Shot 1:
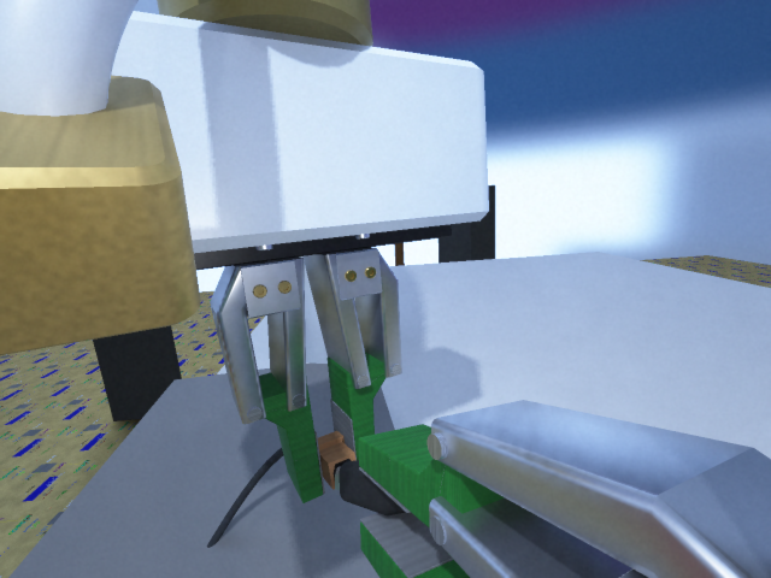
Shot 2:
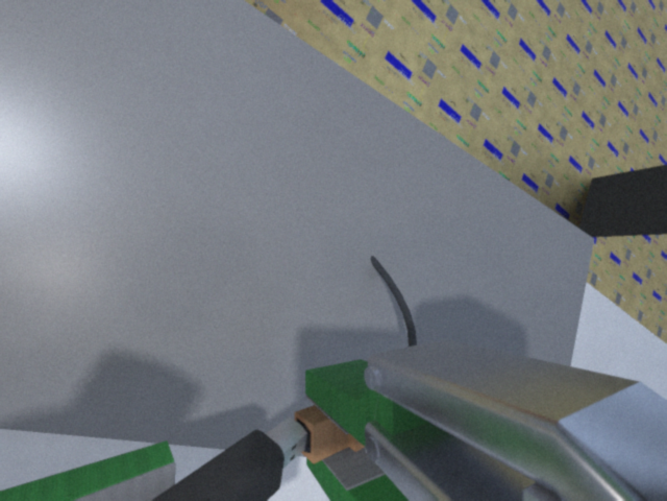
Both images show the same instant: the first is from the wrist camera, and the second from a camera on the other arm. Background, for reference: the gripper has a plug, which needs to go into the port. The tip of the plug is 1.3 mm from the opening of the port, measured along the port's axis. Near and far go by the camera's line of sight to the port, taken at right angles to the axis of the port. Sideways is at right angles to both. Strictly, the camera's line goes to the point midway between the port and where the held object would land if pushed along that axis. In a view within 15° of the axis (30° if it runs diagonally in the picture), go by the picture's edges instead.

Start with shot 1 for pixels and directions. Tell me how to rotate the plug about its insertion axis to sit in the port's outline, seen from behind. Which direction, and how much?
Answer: Counterclockwise, 15.6 degrees

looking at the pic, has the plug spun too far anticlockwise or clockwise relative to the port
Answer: clockwise

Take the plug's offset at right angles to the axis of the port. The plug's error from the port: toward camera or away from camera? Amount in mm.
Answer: Away from camera, 1 mm.

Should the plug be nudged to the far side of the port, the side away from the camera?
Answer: No

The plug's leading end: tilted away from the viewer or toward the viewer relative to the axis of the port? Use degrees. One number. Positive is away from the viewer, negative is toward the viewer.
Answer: 11.8

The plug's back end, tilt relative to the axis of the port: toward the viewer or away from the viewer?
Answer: toward

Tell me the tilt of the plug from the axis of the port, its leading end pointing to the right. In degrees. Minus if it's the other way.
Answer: -12.0

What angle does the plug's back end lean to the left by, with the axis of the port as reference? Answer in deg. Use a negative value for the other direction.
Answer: -12.0
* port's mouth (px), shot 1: (344, 470)
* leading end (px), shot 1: (344, 476)
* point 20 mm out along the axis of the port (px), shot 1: (366, 494)
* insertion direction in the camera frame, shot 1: [-0.47, 0.04, 0.88]
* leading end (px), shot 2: (297, 434)
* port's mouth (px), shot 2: (303, 436)
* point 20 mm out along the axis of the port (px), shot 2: (238, 464)
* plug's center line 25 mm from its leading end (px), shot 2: (226, 491)
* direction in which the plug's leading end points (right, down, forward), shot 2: [0.58, -0.08, 0.81]
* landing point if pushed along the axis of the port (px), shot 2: (301, 432)
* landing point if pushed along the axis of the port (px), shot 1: (343, 475)
